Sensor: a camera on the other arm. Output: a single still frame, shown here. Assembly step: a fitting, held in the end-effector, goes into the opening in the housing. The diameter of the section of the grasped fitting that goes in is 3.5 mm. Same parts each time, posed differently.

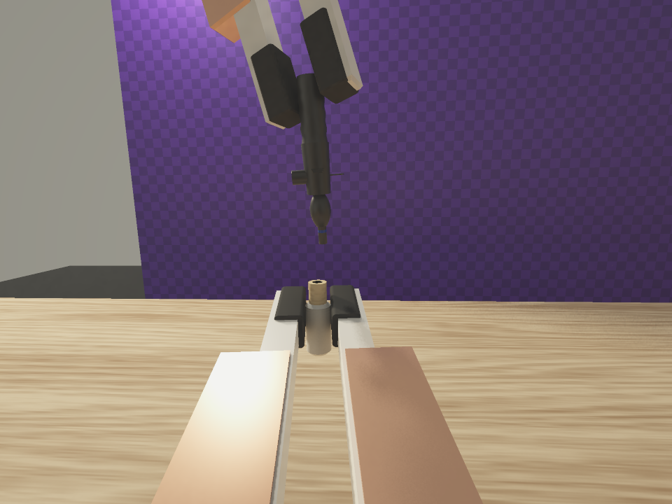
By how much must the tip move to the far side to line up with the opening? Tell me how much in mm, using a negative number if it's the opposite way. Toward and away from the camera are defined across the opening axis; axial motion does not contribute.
-7.4
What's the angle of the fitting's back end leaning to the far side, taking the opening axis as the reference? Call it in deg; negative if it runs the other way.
-7
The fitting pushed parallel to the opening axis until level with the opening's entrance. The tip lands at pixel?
(323, 277)

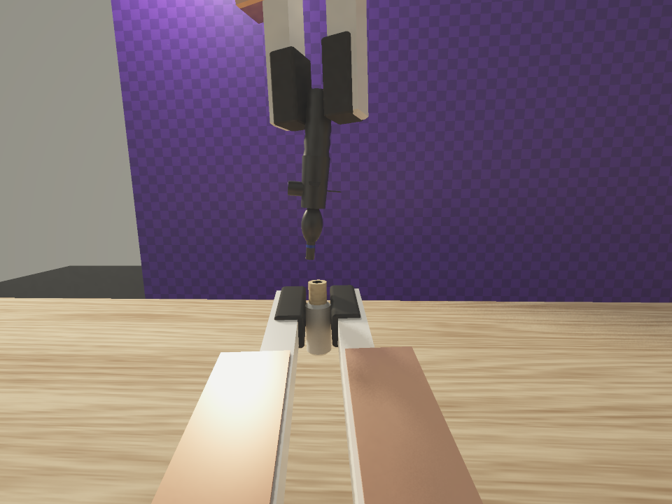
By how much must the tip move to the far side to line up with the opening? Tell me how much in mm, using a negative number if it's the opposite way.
-2.6
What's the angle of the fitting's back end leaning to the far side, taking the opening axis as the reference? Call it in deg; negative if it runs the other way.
-3
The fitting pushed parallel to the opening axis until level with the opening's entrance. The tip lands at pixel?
(310, 280)

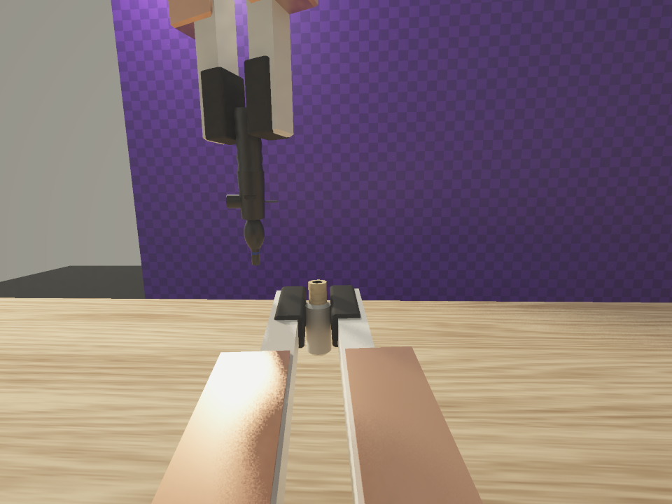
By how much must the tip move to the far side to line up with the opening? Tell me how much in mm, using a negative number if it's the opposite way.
-17.0
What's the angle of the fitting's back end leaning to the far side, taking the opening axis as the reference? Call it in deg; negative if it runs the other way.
-8
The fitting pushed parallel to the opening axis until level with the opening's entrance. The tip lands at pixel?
(256, 275)

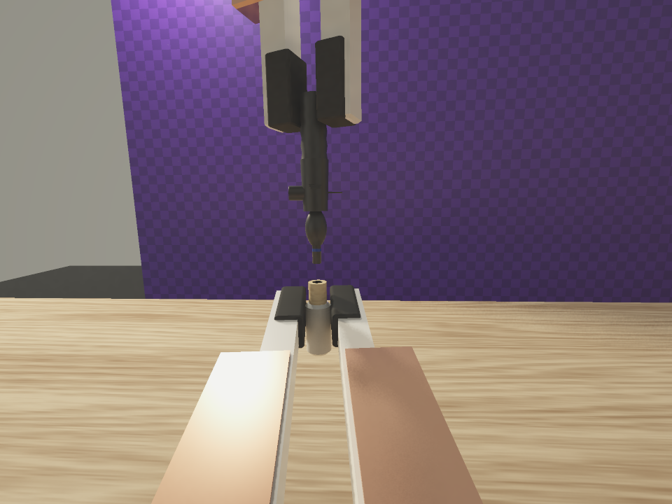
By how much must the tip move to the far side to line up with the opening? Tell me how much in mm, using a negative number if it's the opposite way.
0.0
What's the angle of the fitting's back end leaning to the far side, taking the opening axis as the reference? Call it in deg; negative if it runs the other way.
0
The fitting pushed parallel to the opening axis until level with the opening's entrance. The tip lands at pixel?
(317, 282)

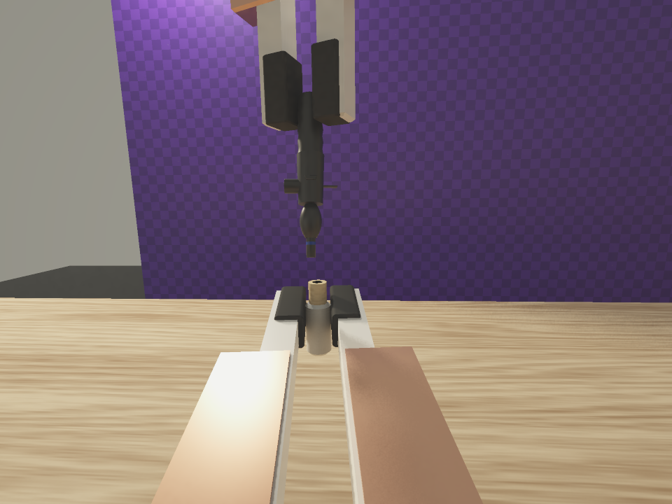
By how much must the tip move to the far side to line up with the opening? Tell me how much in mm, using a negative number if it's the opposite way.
4.1
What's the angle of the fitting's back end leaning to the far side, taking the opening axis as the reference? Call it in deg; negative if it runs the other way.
12
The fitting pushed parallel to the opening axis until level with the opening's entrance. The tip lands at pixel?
(311, 284)

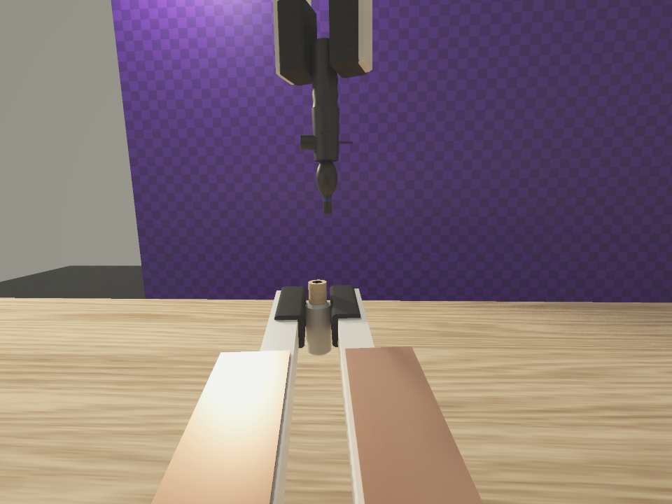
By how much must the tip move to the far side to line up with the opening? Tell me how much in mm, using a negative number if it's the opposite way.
-4.6
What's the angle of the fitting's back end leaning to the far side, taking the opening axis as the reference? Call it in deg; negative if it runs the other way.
0
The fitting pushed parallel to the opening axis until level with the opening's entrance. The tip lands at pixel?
(328, 278)

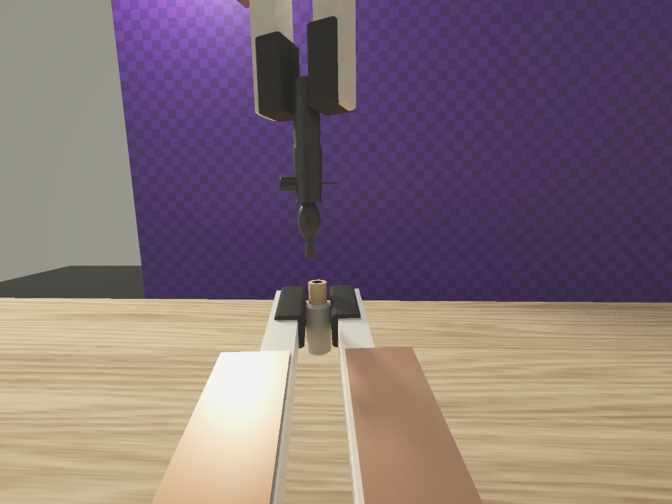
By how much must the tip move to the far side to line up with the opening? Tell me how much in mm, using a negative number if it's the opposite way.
4.3
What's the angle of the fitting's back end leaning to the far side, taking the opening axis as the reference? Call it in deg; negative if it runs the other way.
0
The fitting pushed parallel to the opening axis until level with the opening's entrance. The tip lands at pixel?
(311, 284)

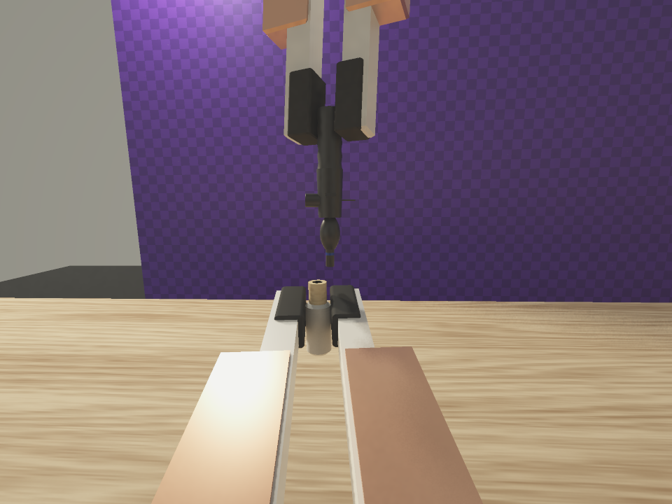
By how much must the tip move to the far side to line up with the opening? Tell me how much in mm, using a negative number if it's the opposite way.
-7.3
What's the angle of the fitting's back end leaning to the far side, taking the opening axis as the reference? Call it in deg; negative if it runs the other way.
0
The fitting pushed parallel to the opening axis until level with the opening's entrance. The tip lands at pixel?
(330, 277)
